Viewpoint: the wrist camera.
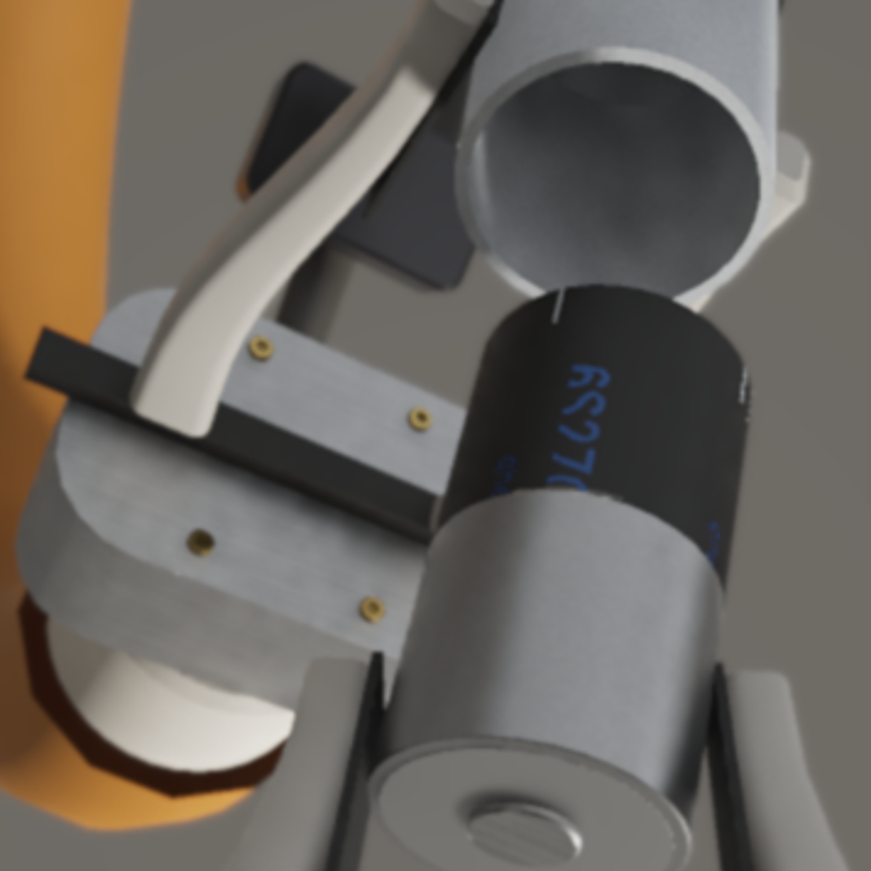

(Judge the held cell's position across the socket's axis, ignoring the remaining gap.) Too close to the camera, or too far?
Too far.

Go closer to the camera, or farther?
Closer.

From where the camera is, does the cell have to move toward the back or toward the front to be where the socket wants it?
front

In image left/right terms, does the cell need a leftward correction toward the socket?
Yes

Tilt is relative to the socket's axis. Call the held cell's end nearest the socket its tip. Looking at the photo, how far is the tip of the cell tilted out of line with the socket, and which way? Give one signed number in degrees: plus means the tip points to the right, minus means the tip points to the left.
5°

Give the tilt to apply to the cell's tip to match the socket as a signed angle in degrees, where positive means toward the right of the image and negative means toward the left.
-5°
